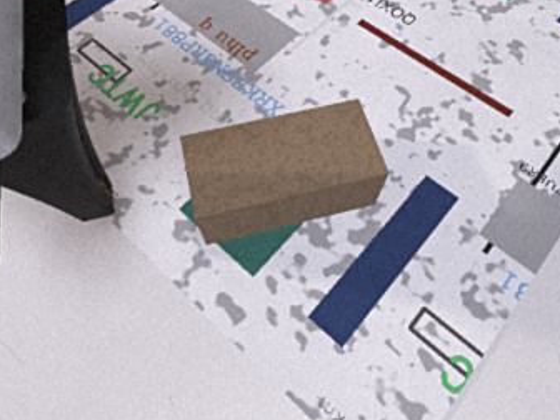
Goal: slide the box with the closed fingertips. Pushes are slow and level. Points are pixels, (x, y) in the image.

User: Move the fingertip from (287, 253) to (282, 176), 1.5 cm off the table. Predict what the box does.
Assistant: It slides along with almost no turn.
